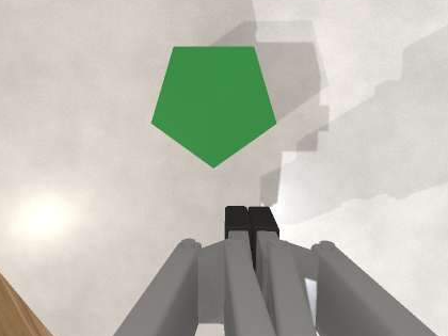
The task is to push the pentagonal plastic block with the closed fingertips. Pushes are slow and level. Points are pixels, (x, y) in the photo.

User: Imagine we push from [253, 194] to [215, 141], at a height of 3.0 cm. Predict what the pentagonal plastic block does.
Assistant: It slides, and turns clockwise by about 30° (seen from above).
